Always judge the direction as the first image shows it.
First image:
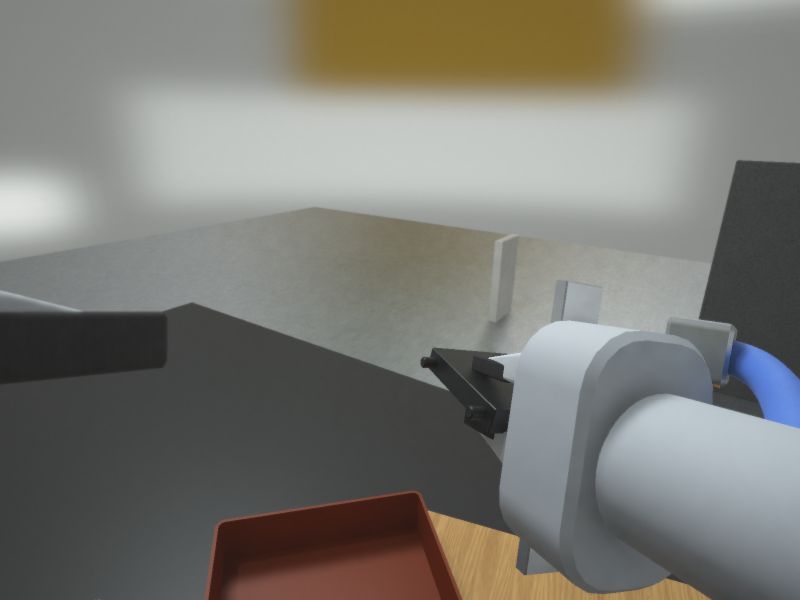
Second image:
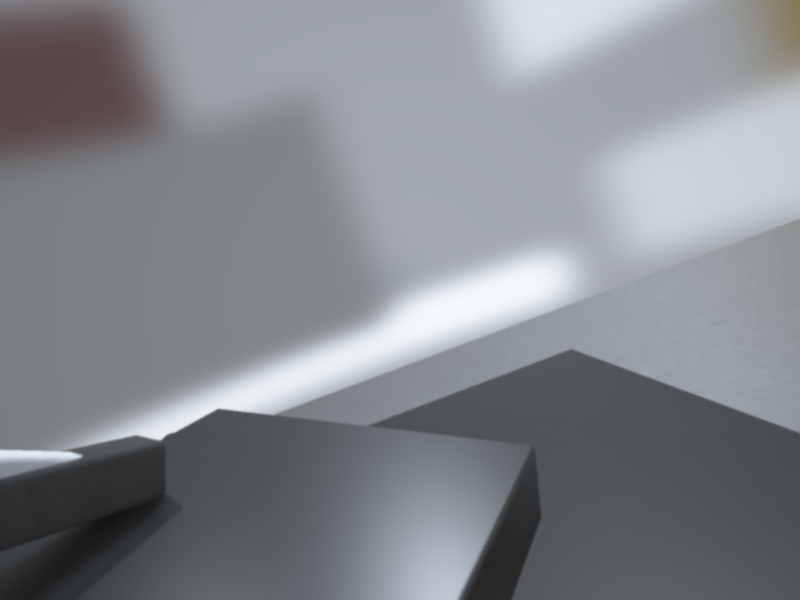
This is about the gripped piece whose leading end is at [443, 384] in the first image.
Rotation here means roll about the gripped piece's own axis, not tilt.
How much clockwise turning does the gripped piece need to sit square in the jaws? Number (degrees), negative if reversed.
-15

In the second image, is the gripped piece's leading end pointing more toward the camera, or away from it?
Away
